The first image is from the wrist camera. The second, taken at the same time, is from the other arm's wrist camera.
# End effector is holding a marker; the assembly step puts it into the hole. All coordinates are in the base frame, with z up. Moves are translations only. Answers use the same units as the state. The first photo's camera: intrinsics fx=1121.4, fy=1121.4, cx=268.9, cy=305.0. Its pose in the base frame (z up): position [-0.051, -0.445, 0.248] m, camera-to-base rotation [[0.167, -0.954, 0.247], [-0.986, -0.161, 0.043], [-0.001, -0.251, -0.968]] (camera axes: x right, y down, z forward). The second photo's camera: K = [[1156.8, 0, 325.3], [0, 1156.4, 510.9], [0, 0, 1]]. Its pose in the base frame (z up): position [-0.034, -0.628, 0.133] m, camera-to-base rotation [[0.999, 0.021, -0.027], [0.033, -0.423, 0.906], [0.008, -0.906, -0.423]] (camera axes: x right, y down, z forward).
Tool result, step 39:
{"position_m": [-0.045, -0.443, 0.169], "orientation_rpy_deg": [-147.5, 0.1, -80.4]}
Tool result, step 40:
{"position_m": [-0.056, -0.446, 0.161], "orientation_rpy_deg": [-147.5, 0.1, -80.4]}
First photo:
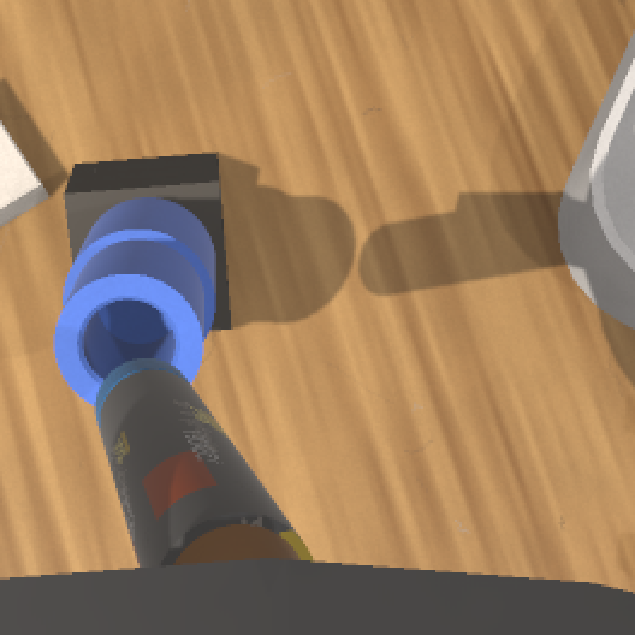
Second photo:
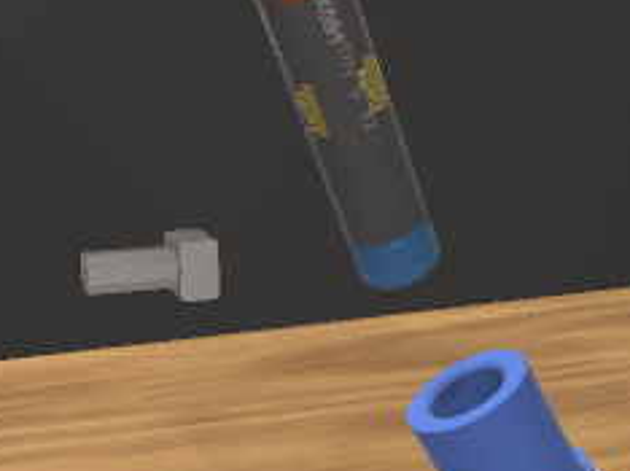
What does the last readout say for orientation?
[-147.5, 0.1, -80.4]
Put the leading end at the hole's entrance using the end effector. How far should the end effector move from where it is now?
[0.013, 0.008, -0.025]
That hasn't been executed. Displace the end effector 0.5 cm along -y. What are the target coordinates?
[-0.056, -0.451, 0.161]
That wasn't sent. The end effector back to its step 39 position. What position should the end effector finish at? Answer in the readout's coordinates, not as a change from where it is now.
[-0.045, -0.443, 0.169]
